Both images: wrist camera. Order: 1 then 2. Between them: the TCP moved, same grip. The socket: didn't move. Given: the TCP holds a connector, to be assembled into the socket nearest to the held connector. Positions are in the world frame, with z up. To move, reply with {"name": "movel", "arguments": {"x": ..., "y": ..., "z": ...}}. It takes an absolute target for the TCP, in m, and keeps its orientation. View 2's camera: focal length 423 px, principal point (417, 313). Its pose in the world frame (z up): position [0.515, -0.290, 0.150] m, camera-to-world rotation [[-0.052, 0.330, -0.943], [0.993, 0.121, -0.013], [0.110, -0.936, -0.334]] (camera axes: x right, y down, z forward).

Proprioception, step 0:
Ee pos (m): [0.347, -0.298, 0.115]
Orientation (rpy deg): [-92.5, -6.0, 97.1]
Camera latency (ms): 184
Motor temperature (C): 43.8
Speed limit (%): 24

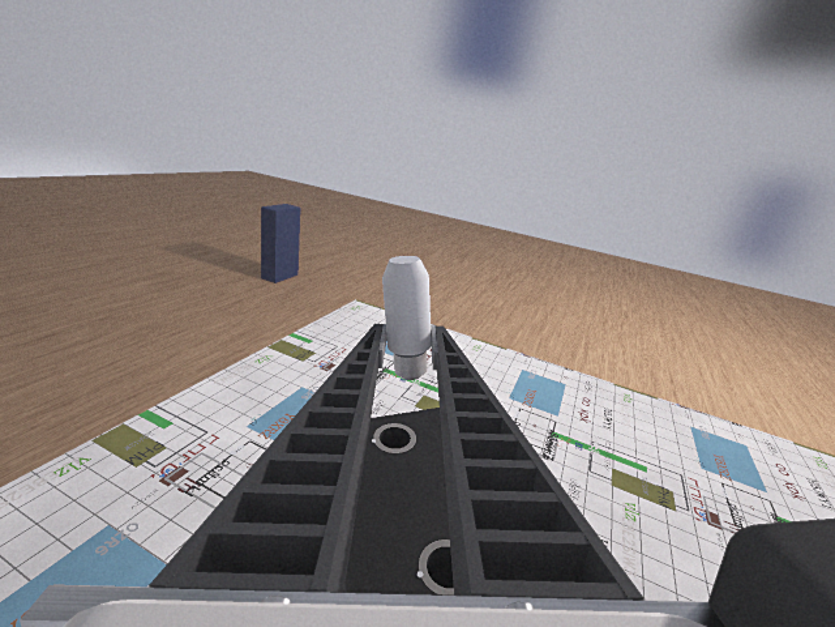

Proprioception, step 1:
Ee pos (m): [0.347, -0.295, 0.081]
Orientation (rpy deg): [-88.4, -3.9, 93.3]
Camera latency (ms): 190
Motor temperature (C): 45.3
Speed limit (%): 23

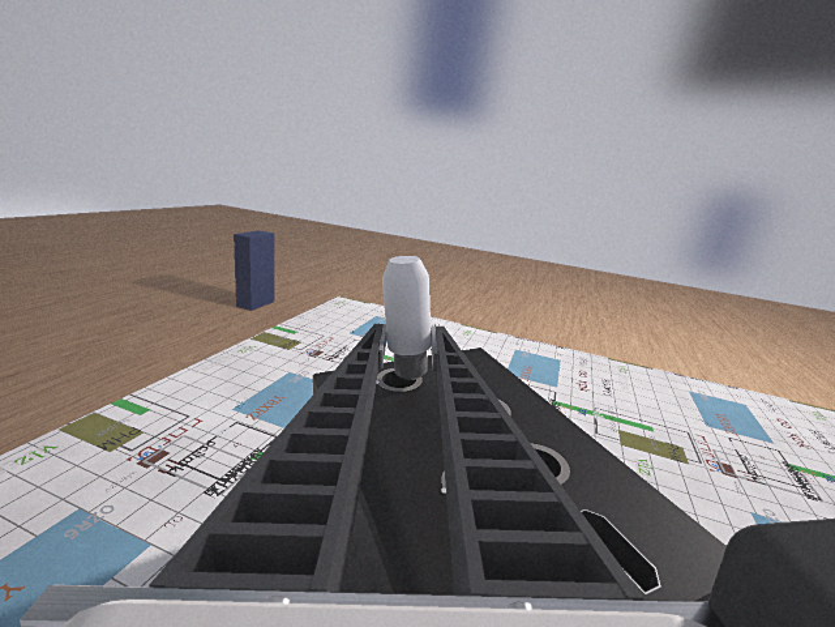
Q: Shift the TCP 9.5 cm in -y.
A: {"name": "movel", "arguments": {"x": 0.347, "y": -0.390, "z": 0.081}}

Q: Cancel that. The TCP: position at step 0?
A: [0.347, -0.298, 0.115]

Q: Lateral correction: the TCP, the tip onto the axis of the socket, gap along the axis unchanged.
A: {"name": "movel", "arguments": {"x": 0.347, "y": -0.300, "z": 0.081}}
